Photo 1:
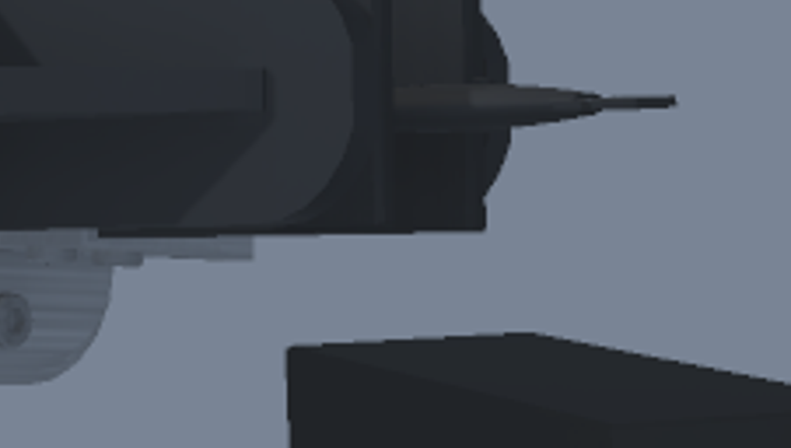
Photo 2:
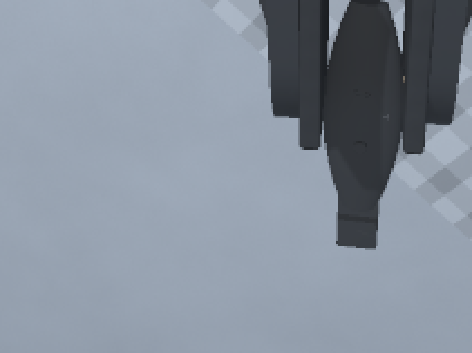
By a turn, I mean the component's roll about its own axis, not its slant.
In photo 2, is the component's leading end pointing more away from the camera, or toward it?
Away
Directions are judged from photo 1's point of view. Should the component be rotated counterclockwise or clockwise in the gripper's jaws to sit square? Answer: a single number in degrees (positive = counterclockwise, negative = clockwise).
-6
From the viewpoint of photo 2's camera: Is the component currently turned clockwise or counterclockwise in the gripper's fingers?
Clockwise
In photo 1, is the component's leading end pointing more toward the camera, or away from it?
Toward
